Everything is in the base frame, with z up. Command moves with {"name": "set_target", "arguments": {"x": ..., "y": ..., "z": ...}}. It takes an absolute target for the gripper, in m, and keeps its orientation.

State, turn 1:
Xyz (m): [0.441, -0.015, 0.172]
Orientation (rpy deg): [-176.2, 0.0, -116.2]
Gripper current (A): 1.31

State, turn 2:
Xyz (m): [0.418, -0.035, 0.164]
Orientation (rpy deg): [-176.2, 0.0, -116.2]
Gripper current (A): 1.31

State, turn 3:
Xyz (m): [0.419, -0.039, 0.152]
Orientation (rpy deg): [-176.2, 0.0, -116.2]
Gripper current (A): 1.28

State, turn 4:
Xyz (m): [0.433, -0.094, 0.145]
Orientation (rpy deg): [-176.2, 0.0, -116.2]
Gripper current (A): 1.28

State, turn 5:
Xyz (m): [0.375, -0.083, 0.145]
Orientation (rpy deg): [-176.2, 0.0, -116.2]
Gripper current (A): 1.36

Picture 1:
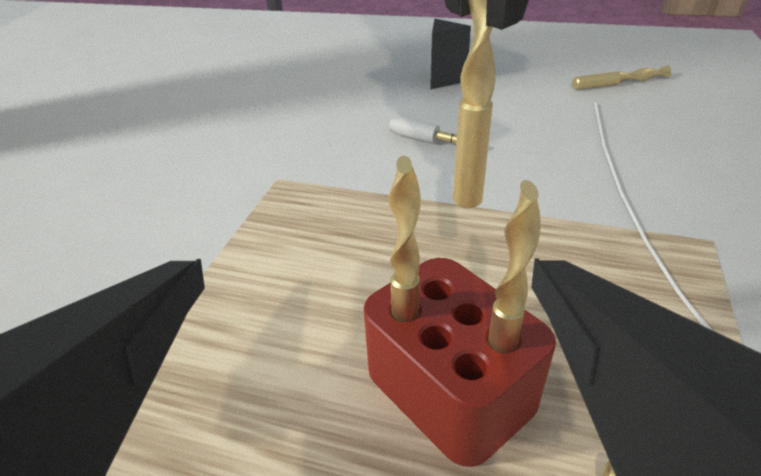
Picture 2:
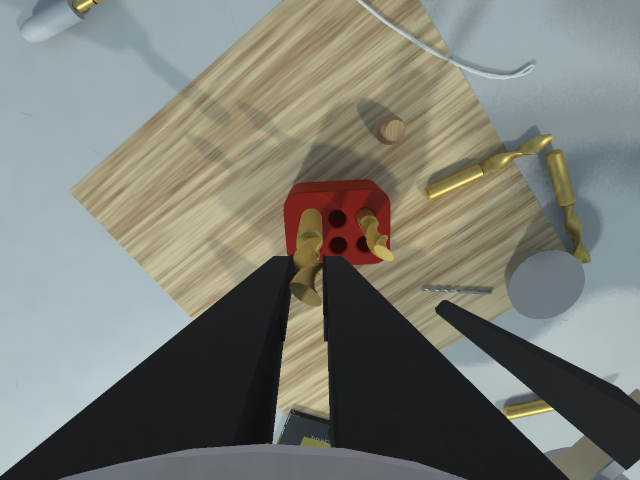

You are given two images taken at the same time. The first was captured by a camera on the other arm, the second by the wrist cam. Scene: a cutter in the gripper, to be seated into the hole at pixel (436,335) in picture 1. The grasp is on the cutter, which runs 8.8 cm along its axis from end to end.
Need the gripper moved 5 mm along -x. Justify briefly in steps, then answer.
Now at [0.375, -0.083, 0.145]
Move by [-0.005, 0.000, 0.000]
x: 0.375 - 0.005 = 0.370
y: -0.083 + 0.000 = -0.083
z: 0.145 + 0.000 = 0.145
So: {"name": "set_target", "arguments": {"x": 0.370, "y": -0.083, "z": 0.145}}

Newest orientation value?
[-176.2, 0.0, -116.2]

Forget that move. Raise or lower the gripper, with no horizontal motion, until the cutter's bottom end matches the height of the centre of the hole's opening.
{"name": "set_target", "arguments": {"x": 0.375, "y": -0.083, "z": 0.106}}

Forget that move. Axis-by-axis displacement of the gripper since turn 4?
[-0.058, 0.011, 0.000]
